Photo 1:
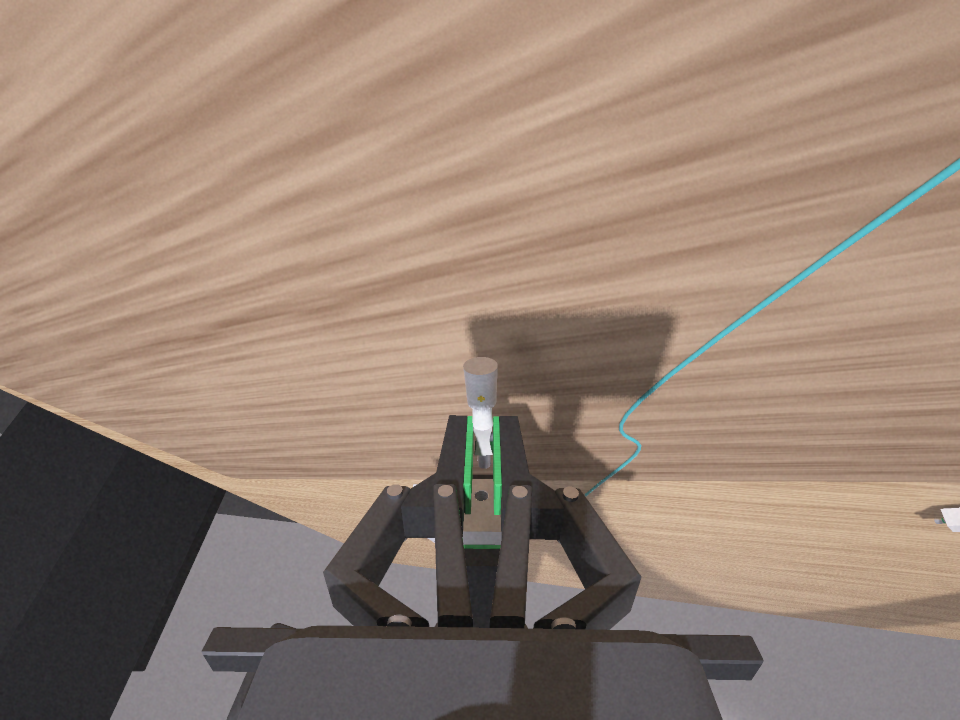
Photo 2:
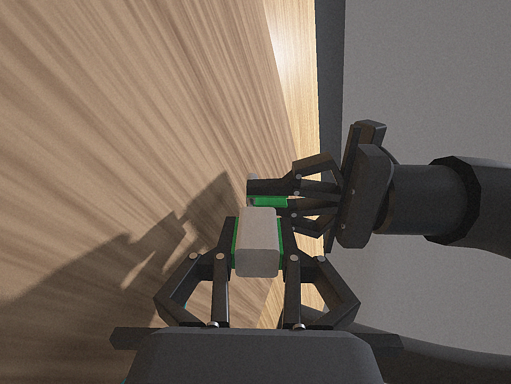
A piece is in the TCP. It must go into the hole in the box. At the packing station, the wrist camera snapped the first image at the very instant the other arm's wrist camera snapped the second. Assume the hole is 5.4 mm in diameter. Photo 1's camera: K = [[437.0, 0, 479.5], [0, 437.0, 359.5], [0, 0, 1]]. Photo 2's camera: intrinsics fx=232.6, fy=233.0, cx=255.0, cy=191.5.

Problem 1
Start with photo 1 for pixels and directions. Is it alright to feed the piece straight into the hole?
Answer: No. Swing the piece's back end 2° to the right, pivoting on its tip. Move the piece 0.10 cm to the left and 0.20 cm nearer to the camera. Then slide it straight in.
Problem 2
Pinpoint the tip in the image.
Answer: [484, 464]
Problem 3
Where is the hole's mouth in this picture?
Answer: [481, 495]
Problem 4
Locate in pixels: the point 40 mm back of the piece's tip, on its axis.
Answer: [480, 379]
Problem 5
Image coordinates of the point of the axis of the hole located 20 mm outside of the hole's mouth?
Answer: [481, 459]
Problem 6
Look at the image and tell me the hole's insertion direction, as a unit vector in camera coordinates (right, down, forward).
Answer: [0.00, 0.86, 0.51]
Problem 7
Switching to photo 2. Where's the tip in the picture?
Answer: [250, 207]
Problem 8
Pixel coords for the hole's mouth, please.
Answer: [252, 218]
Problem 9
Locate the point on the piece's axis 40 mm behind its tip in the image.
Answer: [251, 181]
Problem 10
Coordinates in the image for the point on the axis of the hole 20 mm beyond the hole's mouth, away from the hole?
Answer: [252, 202]
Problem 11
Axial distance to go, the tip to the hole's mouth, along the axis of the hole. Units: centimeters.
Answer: 1.54 cm
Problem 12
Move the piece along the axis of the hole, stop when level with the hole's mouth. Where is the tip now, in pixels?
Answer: [249, 219]
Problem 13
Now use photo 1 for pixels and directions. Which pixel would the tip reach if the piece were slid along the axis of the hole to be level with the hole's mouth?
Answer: [484, 491]
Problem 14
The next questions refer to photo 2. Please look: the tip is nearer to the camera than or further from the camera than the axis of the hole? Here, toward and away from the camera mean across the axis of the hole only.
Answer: Further
